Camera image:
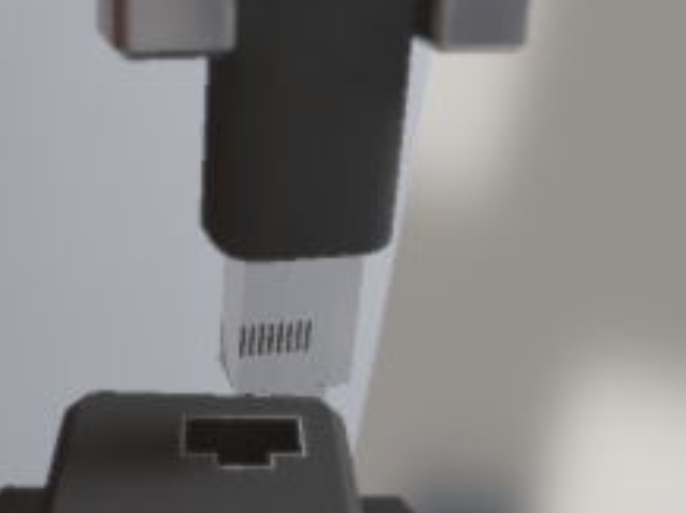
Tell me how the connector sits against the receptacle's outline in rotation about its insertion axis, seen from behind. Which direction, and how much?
Counterclockwise, 15 degrees
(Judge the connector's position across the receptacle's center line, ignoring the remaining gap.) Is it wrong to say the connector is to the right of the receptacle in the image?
No
